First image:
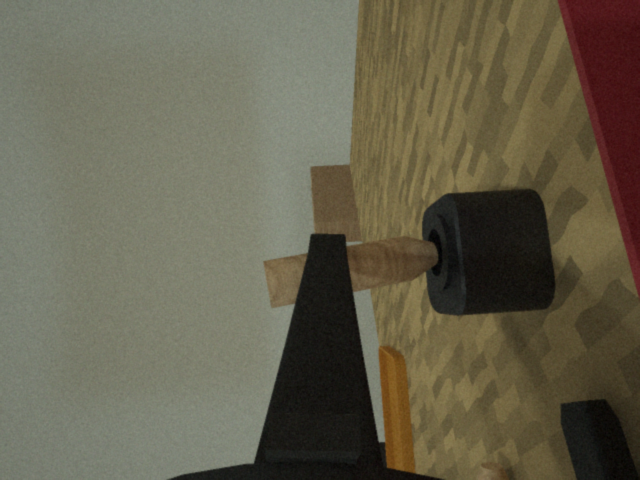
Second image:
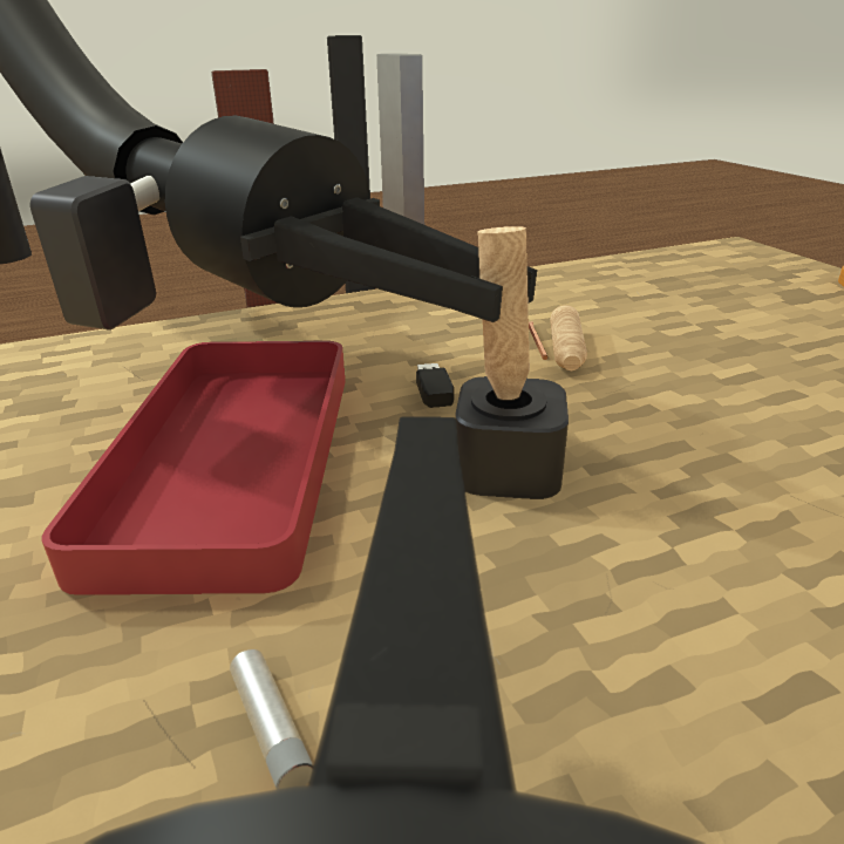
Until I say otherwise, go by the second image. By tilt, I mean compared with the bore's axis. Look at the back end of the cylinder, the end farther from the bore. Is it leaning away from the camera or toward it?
Away

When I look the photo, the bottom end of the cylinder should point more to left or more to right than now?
left

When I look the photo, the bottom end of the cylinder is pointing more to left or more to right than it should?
right
